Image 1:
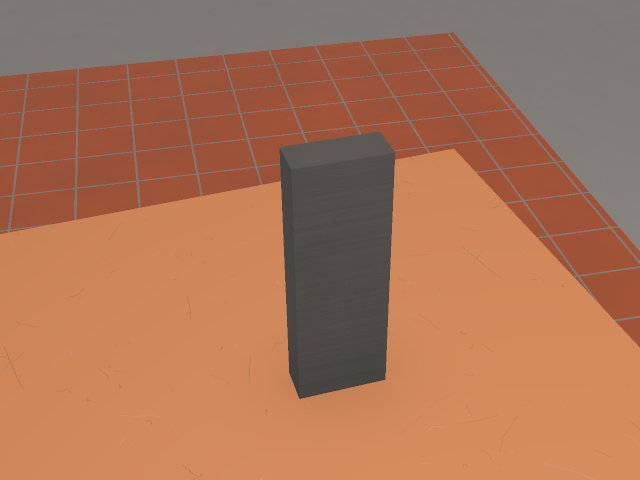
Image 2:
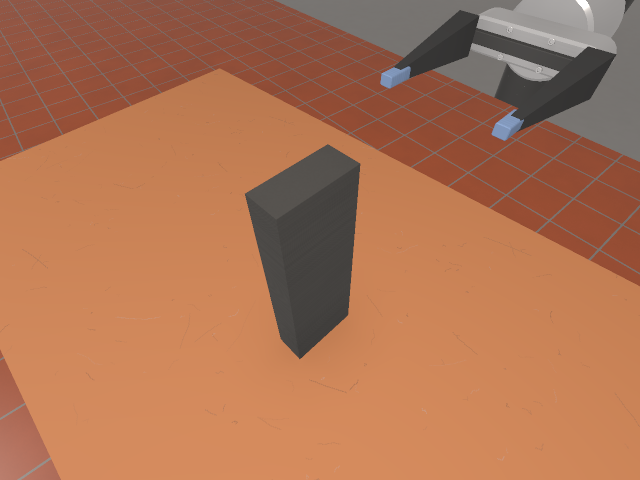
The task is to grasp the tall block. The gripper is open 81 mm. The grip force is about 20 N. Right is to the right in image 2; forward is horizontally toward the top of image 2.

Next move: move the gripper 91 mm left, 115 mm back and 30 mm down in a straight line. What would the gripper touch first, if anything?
Nothing
